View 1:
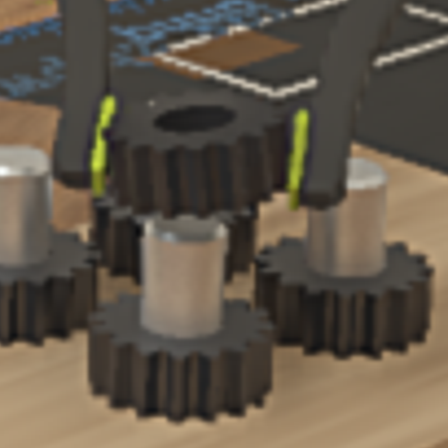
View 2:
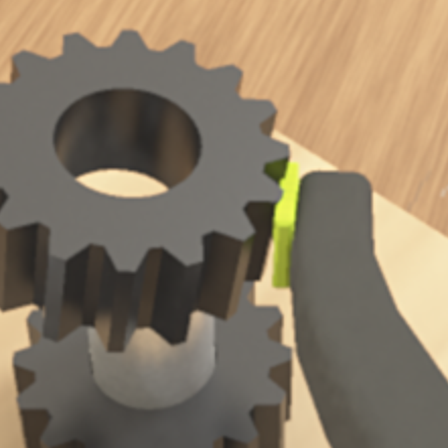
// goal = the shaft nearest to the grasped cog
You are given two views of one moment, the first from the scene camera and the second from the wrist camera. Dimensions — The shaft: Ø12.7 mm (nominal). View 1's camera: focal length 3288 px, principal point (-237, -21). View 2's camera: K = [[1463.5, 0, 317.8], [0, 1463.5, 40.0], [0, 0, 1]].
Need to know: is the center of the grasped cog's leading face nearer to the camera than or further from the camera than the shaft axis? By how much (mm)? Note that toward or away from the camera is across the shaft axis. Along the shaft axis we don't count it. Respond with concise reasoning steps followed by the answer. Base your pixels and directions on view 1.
View 1: lower end at (202, 186), shaft at (185, 223)
View 2: lower end at (117, 222), shaft at (146, 252)
Let g be the gap along the axis, d the offset away from view 1's camera, and s the offset to the right in view 1
s ≈ 2.3 mm
In view 1 it looks 5.8 mm out along the axis: 0.93 g + 0.36 d = 5.8
In view 2 it looks 2.9 mm out along the axis: 0.64 g - 0.76 d + 0.07 s = 2.9
Solving: g = 5.8 mm, d = 1.2 mm
Answer: 1.2 mm further
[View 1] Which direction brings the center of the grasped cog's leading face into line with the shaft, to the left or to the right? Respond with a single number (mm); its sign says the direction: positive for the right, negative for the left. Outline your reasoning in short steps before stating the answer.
Lower end at (202, 186), shaft at (185, 223)
Gap along the axis ≈ 5.7 mm
Pushed straight on, it lands at (200, 221)
Its miss has a component of 15.2 px to the right
Scale that way ≈ 6.48 px/mm
Offset = 15.2 / 6.48 = 2.3 mm
Answer: -2.3
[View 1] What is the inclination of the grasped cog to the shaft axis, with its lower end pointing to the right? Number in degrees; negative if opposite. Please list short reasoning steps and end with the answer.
Lower end at (202, 186)
10 mm back along its center line: (195, 126)
If it were straight, that would be at (204, 126)
The difference has a component of 9.2 px to the left
At about 6.53 px/mm, that's 9.2 / 6.53 = 1.4 mm
Its upper end leans asin(1.4 / 10) = 8° that way, so its lower end points to the right
Answer: 8
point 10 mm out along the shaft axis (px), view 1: (187, 162)
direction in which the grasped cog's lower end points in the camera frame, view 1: [0.14, 0.95, 0.26]
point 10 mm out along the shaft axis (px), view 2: (141, 181)
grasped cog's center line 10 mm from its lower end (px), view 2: (127, 149)
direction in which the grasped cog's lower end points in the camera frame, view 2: [-0.17, 0.73, 0.66]
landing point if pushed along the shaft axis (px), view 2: (121, 262)
